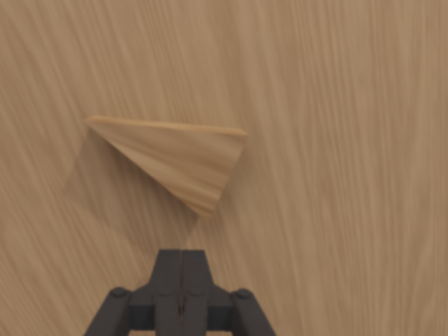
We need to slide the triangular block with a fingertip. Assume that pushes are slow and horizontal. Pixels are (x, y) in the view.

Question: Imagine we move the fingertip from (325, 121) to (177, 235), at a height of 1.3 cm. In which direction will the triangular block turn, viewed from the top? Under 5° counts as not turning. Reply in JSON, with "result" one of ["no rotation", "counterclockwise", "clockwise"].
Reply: {"result": "clockwise"}
